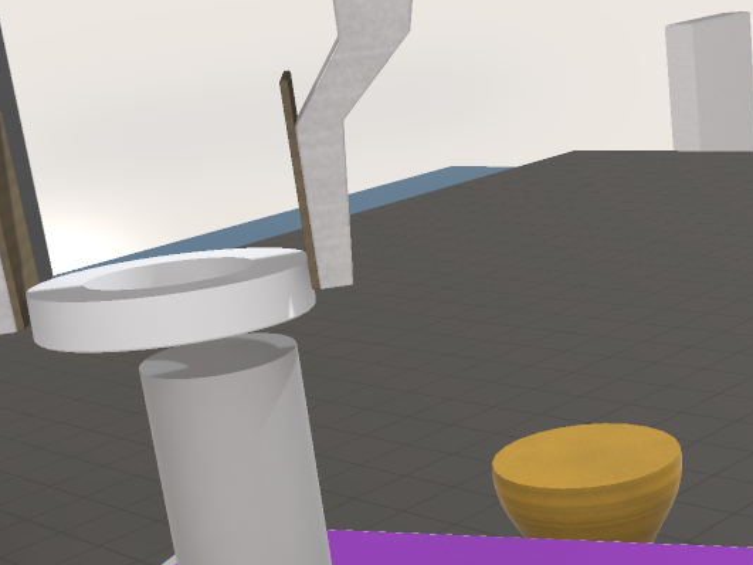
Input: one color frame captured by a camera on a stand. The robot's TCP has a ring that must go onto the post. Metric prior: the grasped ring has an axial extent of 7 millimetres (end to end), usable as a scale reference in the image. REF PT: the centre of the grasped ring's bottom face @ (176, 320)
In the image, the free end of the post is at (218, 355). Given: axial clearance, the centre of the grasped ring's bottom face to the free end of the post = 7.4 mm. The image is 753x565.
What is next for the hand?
Tilt the ring's rear end 3° toward the viewer, pivoting on its leading end. Move the ring 0.005 m to the right and 0.005 m away from the viewer. Then guide it straight on.

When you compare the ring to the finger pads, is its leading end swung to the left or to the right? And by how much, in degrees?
Left, 1°
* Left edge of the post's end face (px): (138, 368)
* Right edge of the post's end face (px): (296, 341)
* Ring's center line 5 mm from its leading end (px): (171, 286)
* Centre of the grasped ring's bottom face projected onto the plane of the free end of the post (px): (185, 368)
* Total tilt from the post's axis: 3°
